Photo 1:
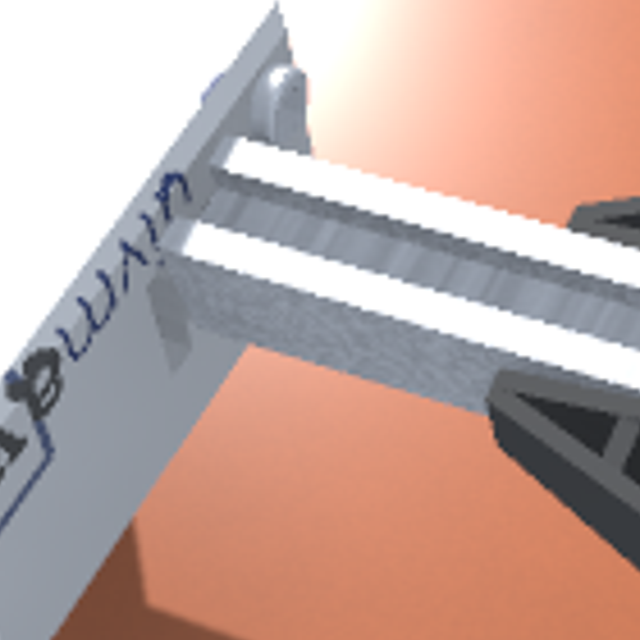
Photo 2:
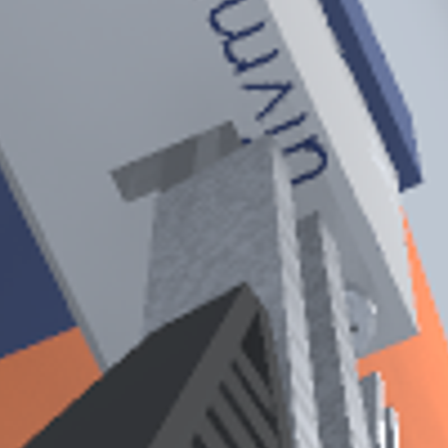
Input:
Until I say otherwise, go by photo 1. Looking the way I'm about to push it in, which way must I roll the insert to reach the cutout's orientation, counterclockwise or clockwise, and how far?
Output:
Clockwise, 6°.
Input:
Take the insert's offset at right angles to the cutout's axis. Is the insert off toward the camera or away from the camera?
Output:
toward the camera
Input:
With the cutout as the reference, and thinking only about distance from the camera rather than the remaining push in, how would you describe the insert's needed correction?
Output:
Further from the camera
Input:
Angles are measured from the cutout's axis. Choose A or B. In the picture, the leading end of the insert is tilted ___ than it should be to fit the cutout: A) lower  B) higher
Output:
A
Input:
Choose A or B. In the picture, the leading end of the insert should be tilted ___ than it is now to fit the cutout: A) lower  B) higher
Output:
B
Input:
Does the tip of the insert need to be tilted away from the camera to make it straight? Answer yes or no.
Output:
no
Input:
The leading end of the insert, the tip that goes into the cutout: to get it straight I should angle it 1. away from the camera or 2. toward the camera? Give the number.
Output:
2
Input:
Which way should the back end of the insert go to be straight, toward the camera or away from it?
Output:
Away from the camera, by 3°.
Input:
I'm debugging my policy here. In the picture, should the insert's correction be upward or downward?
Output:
Downward
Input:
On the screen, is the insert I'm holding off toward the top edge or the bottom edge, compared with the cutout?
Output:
top
